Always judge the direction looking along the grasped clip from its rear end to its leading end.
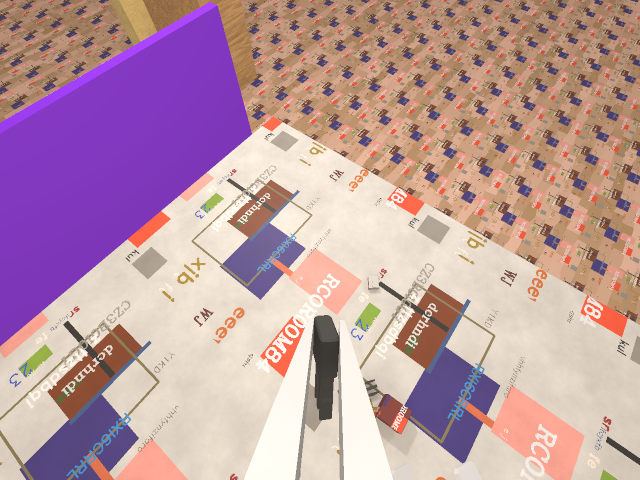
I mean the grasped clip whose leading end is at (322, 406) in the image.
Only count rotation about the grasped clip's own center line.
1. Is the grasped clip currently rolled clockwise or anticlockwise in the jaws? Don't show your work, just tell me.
anticlockwise

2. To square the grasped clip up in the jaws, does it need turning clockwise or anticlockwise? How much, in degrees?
clockwise, 12.8°
